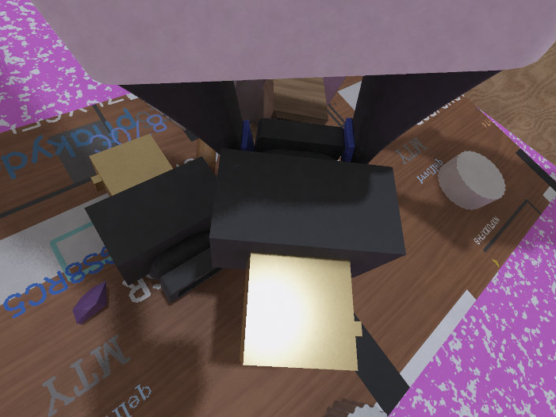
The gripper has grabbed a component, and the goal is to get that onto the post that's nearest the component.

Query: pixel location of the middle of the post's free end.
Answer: (295, 131)
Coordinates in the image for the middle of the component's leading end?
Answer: (295, 141)
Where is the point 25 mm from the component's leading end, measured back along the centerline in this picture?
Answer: (295, 195)
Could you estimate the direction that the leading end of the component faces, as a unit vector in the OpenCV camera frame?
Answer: [0.05, -0.90, 0.44]
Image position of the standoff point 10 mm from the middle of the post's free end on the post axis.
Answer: (296, 149)
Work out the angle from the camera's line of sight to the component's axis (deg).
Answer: 55
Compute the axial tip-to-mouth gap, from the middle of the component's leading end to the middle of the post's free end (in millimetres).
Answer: 8
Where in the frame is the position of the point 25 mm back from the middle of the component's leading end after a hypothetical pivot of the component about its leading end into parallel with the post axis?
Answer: (298, 194)
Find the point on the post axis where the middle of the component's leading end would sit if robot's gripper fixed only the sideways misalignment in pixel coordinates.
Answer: (296, 146)
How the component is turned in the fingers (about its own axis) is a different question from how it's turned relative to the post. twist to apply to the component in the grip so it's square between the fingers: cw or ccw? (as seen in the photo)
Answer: ccw
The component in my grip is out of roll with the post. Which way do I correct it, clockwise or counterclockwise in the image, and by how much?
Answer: Clockwise, by 8°.
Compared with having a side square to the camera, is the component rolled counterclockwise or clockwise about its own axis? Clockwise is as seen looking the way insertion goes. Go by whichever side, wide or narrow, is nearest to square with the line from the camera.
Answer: clockwise
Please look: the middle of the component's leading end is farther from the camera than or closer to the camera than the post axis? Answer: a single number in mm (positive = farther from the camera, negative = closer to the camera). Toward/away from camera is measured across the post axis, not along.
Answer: -4
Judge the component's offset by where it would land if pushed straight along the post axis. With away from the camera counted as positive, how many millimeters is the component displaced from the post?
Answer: -4 mm
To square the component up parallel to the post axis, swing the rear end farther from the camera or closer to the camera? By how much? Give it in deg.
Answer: 2 deg closer
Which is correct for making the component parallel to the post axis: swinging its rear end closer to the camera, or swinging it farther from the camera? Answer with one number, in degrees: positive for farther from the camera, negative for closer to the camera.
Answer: -2
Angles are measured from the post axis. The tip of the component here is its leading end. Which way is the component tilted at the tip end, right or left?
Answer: Right
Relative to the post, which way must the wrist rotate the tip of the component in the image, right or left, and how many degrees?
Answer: Left, 3 degrees
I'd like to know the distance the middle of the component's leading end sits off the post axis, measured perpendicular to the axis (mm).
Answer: 4
